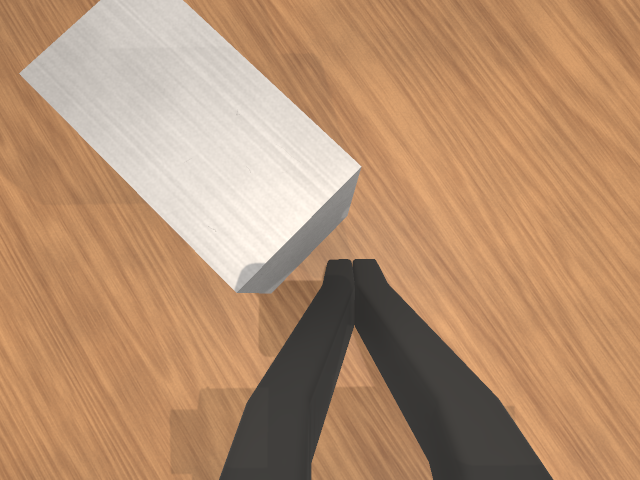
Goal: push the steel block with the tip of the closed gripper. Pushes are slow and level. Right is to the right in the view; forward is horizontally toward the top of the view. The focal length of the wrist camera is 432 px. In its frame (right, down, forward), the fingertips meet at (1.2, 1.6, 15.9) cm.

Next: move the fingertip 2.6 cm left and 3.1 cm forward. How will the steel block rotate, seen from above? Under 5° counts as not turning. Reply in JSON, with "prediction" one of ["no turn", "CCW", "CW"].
{"prediction": "CCW"}
